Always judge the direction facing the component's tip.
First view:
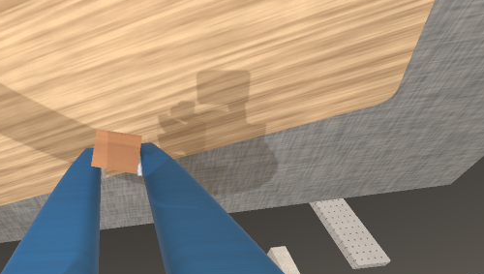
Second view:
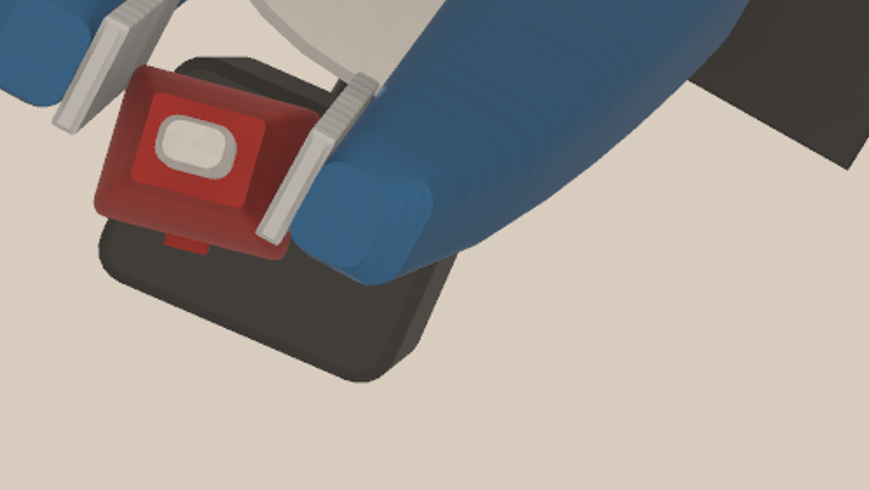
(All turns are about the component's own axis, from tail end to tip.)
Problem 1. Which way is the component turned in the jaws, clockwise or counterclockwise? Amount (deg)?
14° counterclockwise
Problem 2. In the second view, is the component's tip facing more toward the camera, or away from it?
Toward
